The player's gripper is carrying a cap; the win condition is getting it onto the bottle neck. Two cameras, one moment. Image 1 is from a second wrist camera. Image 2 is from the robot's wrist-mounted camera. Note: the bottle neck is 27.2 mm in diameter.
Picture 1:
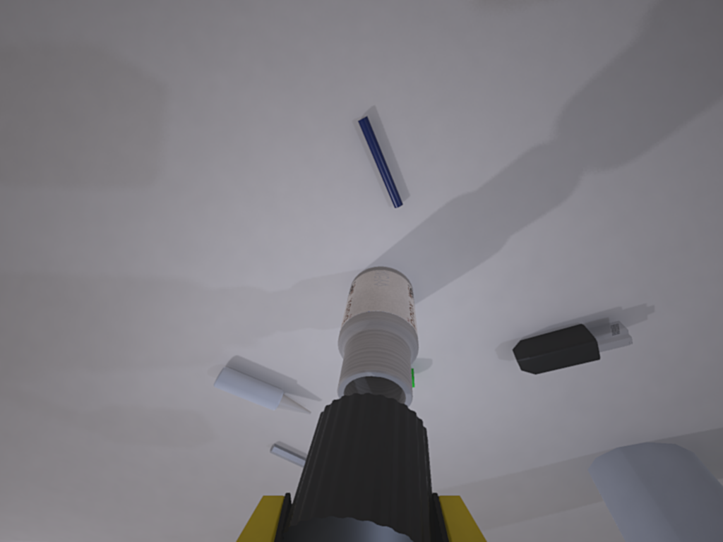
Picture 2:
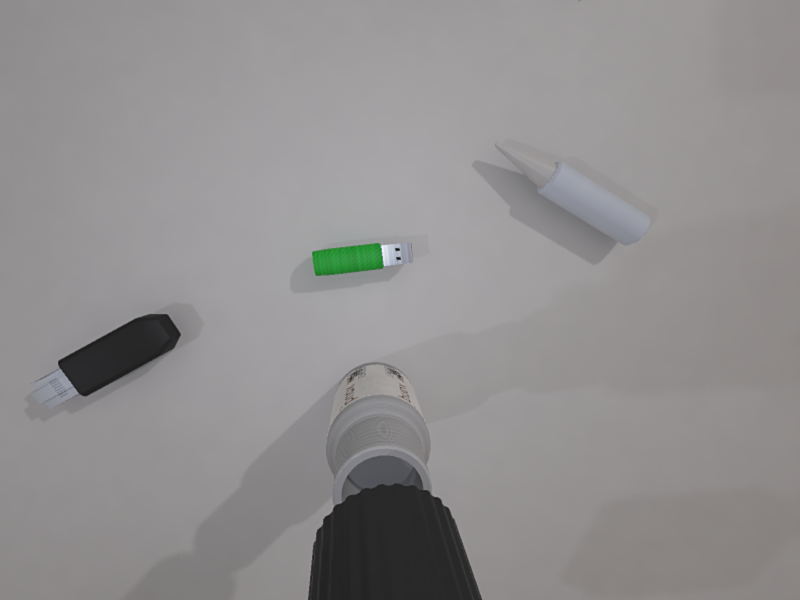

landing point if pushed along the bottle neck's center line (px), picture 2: (383, 503)
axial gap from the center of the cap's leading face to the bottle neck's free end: 14.6 mm
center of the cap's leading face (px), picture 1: (371, 433)
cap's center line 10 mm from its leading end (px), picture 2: (391, 586)
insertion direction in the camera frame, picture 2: [-0.10, -0.13, 0.99]
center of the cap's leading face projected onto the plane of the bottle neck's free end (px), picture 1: (374, 391)
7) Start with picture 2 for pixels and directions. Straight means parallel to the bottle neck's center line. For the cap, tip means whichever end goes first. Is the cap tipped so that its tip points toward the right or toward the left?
Its tip points toward the left.
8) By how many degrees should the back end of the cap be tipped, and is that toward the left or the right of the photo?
2°, toward the left.
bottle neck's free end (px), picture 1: (374, 396)
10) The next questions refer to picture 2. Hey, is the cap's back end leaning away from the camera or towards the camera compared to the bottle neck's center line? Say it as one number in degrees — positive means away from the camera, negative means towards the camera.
7
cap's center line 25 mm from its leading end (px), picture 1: (359, 535)
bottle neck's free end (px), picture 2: (382, 493)
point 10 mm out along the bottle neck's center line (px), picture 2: (385, 520)
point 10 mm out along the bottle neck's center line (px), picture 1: (372, 424)
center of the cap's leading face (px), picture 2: (386, 545)
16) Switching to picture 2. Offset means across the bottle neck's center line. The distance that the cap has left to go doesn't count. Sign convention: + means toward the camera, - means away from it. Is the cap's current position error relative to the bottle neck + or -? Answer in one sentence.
The error is -.
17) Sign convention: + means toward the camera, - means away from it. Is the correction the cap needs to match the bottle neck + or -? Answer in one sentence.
The correction is +.
